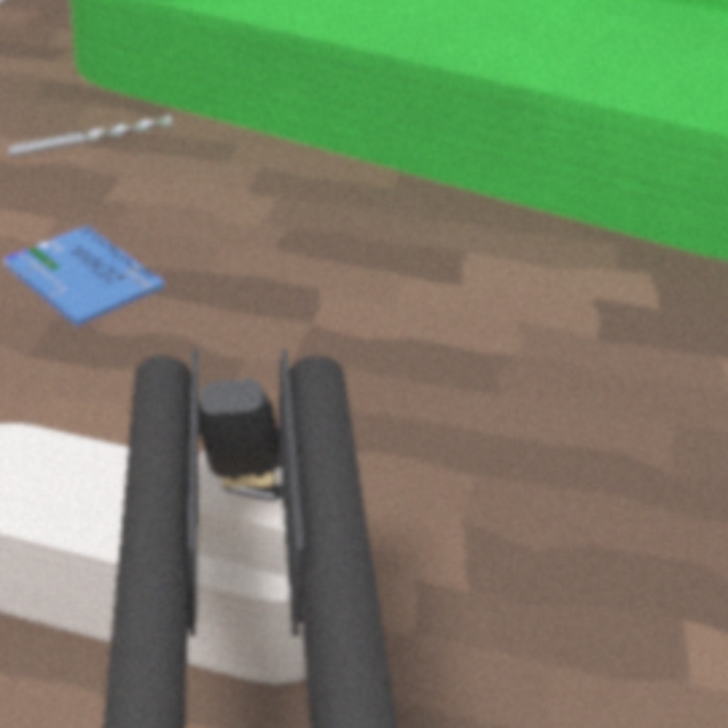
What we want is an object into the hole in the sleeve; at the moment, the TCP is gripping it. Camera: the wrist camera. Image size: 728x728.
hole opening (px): [252, 487]
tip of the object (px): [249, 479]
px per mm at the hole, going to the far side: 4.7
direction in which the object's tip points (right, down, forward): [0.12, 0.61, 0.78]
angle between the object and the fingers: 69 degrees
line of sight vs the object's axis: 26 degrees
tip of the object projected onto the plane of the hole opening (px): [248, 498]

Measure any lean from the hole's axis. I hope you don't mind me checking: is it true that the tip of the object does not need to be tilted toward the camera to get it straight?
No

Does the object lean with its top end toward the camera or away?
toward

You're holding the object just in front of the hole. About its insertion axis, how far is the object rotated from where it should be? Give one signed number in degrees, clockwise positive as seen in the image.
-18°

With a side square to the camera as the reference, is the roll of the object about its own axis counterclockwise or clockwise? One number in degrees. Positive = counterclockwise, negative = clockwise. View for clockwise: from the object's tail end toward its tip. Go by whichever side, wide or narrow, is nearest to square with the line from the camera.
-9

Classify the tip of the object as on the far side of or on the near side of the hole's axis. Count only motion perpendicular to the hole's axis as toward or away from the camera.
near side

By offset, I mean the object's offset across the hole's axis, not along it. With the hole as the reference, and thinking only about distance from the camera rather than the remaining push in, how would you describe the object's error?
Closer to the camera than the target
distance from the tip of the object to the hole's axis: 2.5 mm
